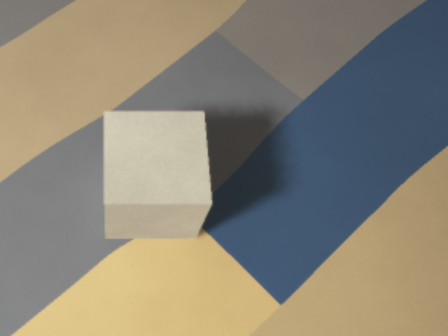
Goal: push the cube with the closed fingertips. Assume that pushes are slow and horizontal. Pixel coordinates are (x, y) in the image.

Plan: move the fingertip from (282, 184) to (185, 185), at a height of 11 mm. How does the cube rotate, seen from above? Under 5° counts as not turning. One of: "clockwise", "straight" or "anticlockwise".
straight
